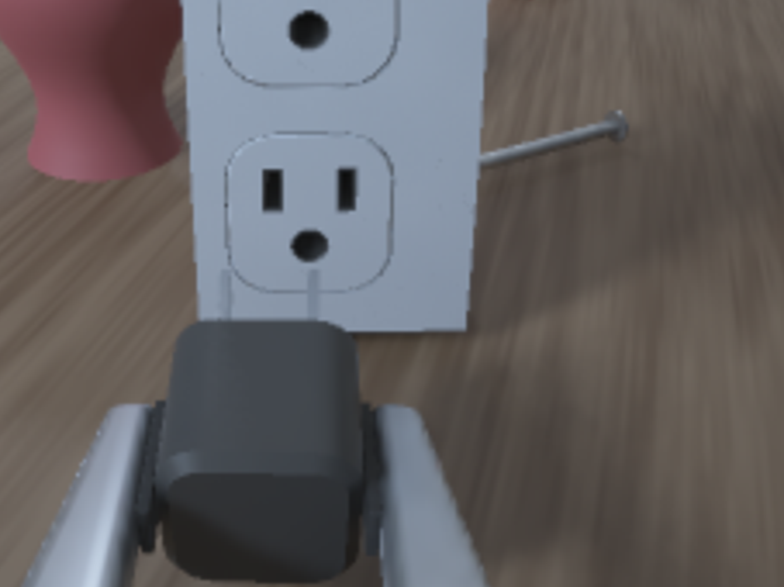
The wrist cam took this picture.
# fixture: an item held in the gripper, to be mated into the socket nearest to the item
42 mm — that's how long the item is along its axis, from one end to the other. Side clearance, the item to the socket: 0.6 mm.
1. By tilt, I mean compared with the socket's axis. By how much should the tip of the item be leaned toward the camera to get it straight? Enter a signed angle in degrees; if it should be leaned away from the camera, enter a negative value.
-8°

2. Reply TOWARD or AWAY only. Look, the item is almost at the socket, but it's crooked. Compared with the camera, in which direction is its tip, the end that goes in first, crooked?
TOWARD

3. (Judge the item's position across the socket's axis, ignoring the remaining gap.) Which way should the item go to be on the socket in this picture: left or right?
right
